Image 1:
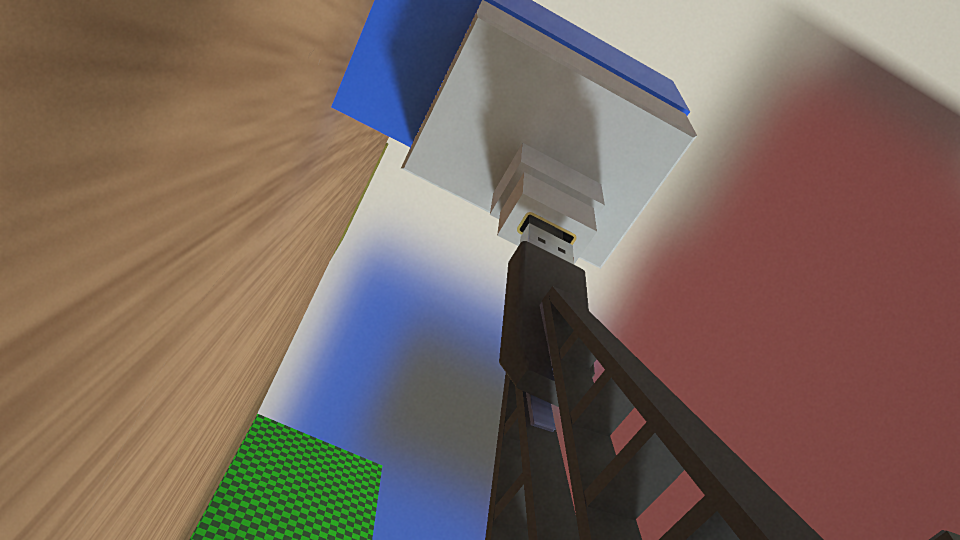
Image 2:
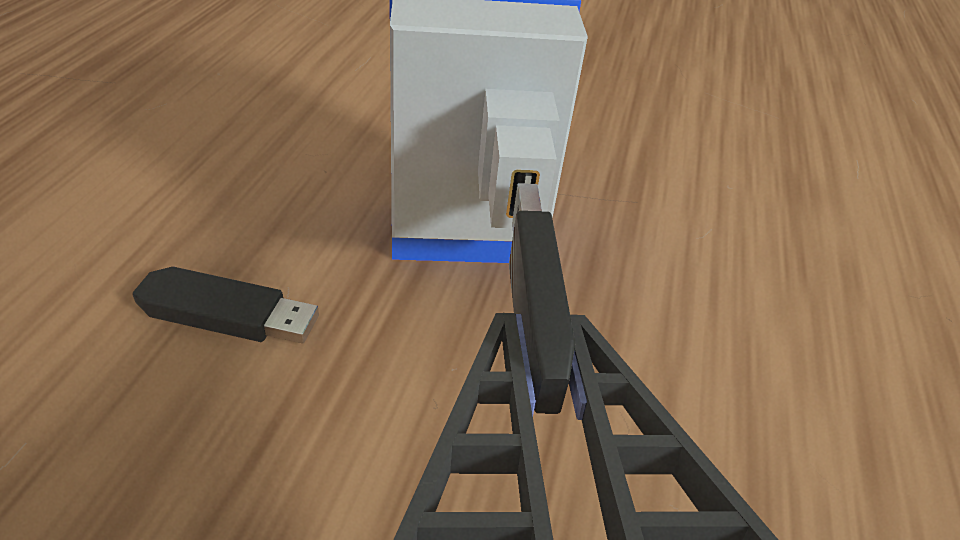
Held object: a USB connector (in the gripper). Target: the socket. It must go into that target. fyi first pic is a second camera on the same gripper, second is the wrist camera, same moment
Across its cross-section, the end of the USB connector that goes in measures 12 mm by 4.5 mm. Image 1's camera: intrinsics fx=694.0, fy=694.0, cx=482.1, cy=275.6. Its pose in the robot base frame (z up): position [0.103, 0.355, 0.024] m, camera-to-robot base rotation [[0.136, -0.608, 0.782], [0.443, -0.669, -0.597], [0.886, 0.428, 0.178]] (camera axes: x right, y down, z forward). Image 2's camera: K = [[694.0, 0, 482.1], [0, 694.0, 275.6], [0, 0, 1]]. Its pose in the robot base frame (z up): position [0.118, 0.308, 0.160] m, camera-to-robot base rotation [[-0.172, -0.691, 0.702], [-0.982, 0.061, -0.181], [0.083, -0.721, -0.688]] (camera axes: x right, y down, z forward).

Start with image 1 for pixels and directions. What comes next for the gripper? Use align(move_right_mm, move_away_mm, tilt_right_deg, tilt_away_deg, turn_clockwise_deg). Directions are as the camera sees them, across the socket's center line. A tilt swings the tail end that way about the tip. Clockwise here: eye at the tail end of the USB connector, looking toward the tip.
align(0.0, -0.1, 0, 0, 0)

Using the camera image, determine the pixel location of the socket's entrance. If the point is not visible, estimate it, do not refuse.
(546, 233)

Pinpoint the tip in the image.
(546, 241)

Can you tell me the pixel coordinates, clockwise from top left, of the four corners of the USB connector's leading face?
(529, 222), (573, 244), (563, 259), (519, 237)

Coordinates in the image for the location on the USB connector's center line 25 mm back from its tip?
(546, 298)

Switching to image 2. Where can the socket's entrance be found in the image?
(522, 194)

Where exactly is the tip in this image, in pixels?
(524, 204)

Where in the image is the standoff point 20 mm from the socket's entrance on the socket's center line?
(530, 252)

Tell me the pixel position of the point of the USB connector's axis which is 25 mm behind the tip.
(535, 281)

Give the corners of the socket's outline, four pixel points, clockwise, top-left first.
(514, 171), (537, 172), (530, 216), (508, 215)

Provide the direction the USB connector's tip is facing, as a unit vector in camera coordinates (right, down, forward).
[-0.04, -0.69, 0.72]

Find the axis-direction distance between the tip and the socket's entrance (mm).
3.7 mm

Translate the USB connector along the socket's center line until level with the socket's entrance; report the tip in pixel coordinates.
(523, 194)

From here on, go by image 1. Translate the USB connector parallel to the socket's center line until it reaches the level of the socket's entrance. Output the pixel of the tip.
(546, 233)

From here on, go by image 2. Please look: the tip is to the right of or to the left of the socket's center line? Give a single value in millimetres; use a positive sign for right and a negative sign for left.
+0.1

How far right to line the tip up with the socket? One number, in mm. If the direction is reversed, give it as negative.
-0.1
